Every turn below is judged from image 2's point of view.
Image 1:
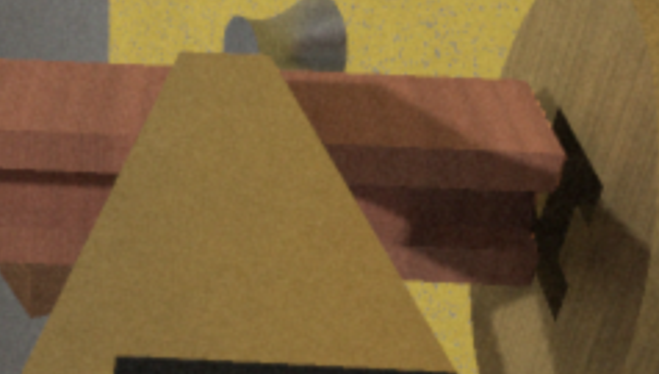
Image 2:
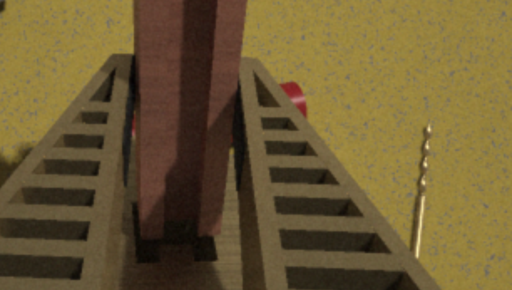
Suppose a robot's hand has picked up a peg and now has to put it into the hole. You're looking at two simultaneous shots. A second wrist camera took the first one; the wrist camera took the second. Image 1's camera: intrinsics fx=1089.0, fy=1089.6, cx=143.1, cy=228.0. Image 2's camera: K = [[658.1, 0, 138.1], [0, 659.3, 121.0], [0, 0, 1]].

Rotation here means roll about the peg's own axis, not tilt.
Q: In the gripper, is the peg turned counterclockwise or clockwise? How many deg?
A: counterclockwise, 7.5°
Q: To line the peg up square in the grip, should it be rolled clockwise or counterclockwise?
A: clockwise
